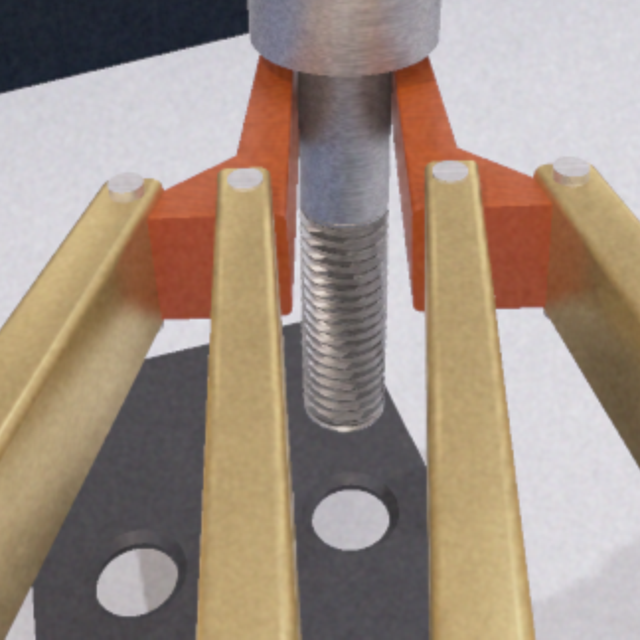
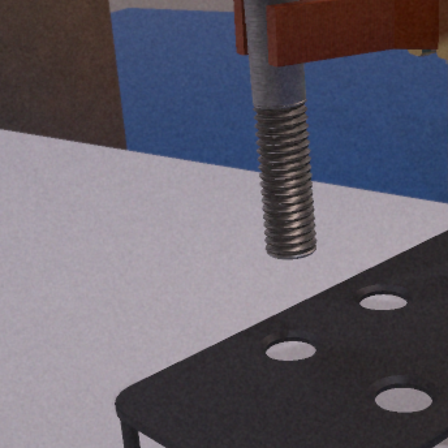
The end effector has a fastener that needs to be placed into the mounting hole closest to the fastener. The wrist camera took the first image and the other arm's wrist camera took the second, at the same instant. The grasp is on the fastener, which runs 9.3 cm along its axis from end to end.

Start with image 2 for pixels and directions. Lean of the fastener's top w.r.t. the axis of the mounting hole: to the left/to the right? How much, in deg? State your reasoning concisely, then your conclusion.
Bottom at (291, 250)
50 mm back along its center line: (278, 90)
If it were straight, that would be at (281, 91)
The difference has a component of 2.4 px to the left
At about 3.49 px/mm, that's 2.4 / 3.49 = 0.7 mm
Its top leans asin(0.7 / 50) = 1° that way, so its bottom points to the right
Answer: 1° left
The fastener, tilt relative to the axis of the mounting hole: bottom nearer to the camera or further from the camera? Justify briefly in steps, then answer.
Bottom at (291, 250)
50 mm back along its center line: (278, 90)
If it were straight, that would be at (281, 91)
The difference has a component of 1.4 px further from the camera
At about 0.85 px/mm, that's 1.4 / 0.85 = 1.6 mm
Its top leans asin(1.6 / 50) = 2° that way, so its bottom points nearer to the camera
Answer: Nearer
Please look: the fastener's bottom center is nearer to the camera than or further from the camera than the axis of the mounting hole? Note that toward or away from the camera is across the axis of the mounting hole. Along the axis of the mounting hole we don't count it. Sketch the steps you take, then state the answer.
Image 2: bottom at (291, 250), mounting hole at (290, 344)
Image 1: bottom at (343, 403), mounting hole at (350, 511)
Let g be the gap along the axis, d the offset away from image 2's camera, and s the offset to the right in image 2
s ≈ 2.2 mm
In image 2 it looks 28.5 mm out along the axis: 0.88 g + 0.47 d = 28.5
In image 1 it looks -0.3 mm across the axis (right is positive): 0.89 d - 0.46 s = -0.3
Solving: g = 32.0 mm, d = 0.8 mm
Answer: Further
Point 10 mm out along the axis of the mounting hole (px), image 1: (348, 476)
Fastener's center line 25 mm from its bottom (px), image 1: (344, 300)
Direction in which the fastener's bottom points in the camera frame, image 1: [0.01, 0.90, 0.43]
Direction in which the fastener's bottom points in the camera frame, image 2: [0.11, 0.94, 0.33]
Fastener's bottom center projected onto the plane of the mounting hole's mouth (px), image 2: (297, 343)
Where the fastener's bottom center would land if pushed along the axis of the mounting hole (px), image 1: (349, 520)
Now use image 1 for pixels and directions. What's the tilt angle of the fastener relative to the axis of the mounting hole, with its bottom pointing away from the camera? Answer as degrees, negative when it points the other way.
0
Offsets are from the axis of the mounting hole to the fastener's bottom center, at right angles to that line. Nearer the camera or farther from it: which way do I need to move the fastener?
Farther from it.
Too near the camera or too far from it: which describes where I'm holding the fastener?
Too near the camera.
